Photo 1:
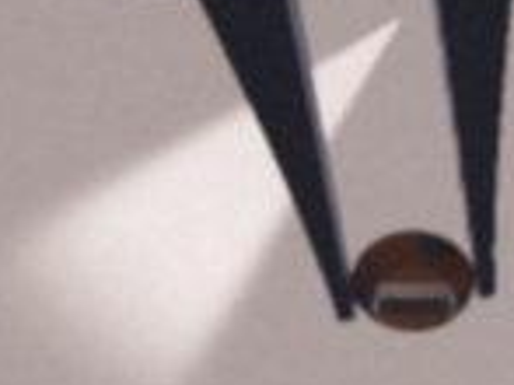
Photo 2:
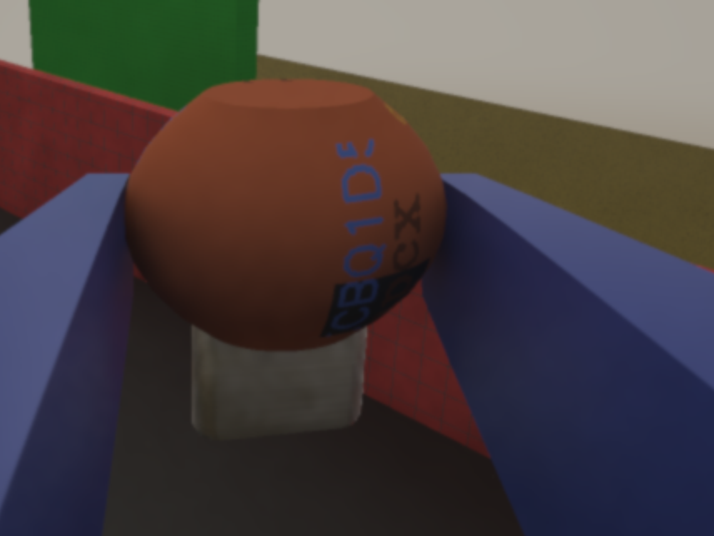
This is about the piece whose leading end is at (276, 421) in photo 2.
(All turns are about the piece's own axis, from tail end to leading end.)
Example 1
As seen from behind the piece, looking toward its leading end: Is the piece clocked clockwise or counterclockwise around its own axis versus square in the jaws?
counterclockwise
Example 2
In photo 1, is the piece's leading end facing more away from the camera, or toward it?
toward
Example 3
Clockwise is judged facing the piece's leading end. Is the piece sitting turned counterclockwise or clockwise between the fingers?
clockwise
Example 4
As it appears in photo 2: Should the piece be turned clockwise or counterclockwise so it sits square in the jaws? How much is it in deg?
clockwise, 10°
